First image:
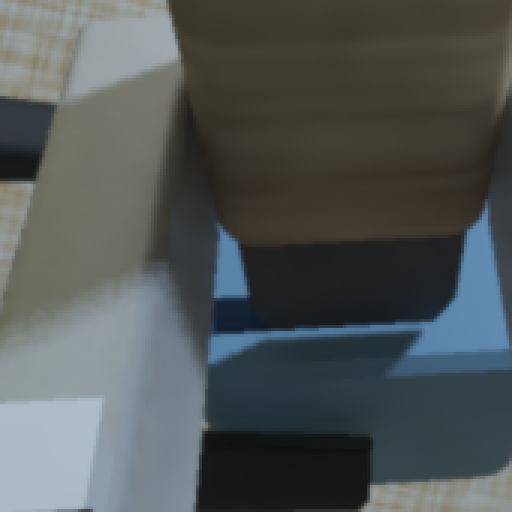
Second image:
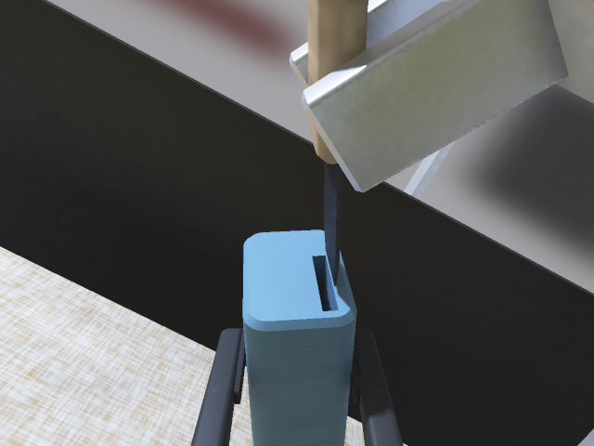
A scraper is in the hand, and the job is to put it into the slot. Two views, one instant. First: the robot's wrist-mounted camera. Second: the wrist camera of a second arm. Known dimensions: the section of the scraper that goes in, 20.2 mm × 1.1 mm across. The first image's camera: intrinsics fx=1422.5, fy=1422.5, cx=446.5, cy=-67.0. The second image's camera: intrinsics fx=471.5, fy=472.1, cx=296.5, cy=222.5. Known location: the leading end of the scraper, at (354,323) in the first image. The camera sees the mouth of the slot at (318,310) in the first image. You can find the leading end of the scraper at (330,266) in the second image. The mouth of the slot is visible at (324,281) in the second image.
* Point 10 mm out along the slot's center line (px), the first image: (315,280)
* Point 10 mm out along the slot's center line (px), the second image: (325,250)
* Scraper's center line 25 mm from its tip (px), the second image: (332,185)
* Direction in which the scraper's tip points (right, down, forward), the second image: [0.02, 0.85, 0.53]
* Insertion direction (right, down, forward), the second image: [0.00, 0.85, 0.53]
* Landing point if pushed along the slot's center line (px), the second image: (330,272)
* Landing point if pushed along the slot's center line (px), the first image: (354,328)

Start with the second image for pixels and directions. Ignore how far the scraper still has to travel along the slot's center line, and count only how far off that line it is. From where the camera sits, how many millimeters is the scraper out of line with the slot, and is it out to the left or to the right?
1.5 mm, to the right

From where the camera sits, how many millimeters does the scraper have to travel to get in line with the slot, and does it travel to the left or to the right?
1.5 mm, to the left

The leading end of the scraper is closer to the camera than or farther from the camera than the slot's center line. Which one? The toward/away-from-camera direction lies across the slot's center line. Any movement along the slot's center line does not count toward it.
Farther

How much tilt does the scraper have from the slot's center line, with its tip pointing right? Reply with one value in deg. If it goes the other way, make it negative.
1
